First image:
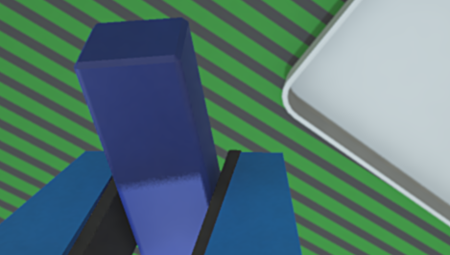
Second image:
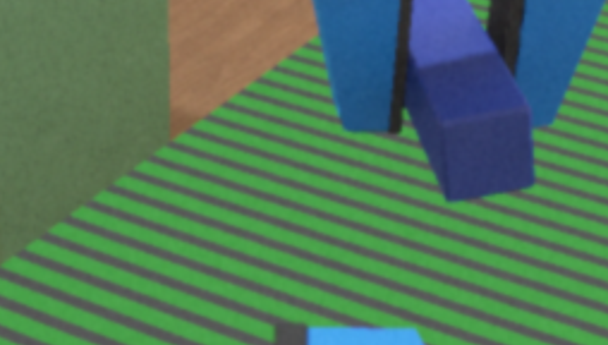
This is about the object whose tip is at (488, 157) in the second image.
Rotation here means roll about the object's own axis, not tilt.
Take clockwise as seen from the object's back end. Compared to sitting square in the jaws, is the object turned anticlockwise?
no
